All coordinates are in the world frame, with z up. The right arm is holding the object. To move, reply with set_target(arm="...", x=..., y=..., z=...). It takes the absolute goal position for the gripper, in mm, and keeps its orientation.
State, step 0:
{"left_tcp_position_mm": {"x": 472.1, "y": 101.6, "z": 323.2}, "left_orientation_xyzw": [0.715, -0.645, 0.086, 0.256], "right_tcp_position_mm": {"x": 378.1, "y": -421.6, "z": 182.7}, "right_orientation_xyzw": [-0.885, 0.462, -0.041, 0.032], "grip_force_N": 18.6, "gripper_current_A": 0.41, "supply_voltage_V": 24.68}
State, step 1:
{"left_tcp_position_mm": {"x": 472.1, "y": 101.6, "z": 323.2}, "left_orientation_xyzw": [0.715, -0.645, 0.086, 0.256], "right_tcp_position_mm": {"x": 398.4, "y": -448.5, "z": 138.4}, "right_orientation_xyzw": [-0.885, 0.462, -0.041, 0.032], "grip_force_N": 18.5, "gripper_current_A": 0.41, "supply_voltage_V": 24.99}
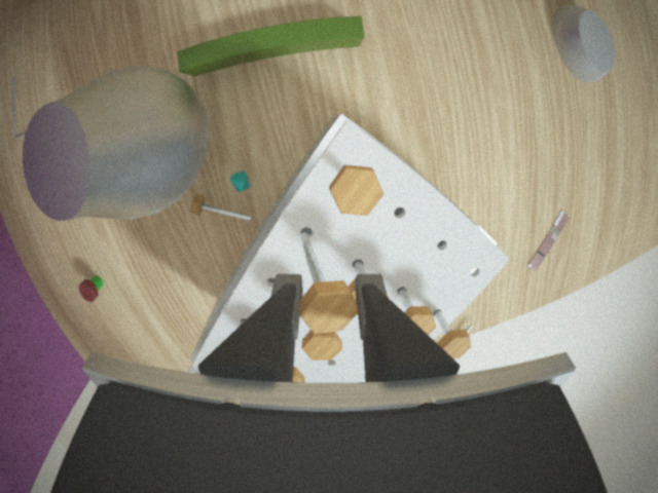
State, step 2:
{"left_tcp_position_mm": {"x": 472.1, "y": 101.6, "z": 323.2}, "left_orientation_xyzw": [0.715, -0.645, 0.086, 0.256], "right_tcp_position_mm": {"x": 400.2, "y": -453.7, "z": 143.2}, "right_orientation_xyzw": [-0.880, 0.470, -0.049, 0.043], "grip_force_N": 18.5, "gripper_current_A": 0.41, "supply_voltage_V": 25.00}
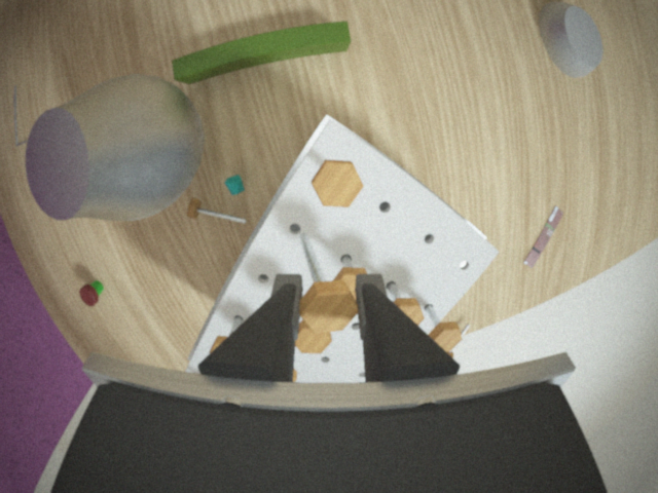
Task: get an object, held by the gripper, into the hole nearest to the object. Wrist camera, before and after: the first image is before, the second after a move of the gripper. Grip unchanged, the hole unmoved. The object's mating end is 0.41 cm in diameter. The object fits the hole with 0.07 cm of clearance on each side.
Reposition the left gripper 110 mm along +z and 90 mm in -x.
set_target(arm="left", x=382.1, y=101.6, z=433.2)
